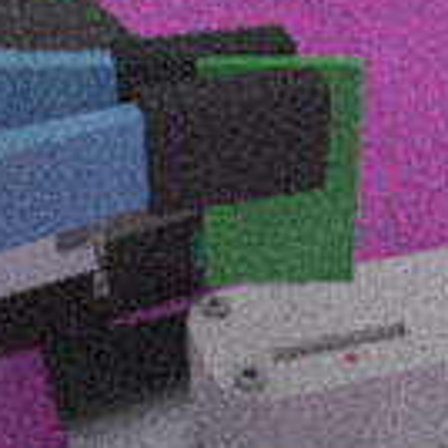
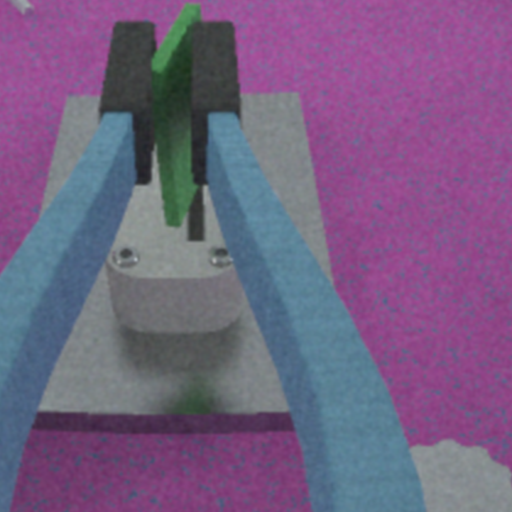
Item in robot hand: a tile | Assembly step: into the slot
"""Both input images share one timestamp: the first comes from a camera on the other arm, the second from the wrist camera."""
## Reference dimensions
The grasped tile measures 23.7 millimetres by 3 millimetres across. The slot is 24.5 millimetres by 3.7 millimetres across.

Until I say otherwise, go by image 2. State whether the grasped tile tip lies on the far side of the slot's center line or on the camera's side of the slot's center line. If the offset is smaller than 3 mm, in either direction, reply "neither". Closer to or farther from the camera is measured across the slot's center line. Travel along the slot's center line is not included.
Camera's side
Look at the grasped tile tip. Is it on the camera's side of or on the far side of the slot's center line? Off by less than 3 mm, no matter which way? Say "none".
Camera's side
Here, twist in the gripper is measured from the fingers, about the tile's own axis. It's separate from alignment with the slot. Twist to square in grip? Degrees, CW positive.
-16°
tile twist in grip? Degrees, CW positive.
+16°
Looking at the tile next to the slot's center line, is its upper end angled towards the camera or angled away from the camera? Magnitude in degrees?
0°
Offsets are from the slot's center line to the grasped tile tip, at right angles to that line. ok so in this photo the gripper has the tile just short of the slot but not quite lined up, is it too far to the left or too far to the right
too far to the left
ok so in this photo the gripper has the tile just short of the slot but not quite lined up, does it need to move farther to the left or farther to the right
farther to the right
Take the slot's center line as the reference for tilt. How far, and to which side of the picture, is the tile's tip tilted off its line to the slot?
3° to the right
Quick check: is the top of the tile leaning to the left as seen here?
Yes.
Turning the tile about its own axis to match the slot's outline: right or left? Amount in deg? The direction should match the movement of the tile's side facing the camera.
16° right
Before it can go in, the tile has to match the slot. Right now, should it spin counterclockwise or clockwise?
counterclockwise
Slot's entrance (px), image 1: x=340, y=340
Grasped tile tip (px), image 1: x=280, y=280
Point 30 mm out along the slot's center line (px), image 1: x=348, y=189
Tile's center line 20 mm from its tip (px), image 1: x=280, y=169
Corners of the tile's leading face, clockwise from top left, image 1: x=206, y=276, x=352, y=273, x=354, y=283, x=206, y=286
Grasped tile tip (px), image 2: x=190, y=188
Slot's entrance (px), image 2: x=195, y=201
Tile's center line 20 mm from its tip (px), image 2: x=182, y=112
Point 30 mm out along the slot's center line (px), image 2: x=192, y=98
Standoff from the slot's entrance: 14 mm
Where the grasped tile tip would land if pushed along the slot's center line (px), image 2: x=191, y=235
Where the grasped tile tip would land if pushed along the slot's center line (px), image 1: x=279, y=350
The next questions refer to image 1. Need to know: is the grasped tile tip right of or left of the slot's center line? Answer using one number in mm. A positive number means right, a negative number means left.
-10
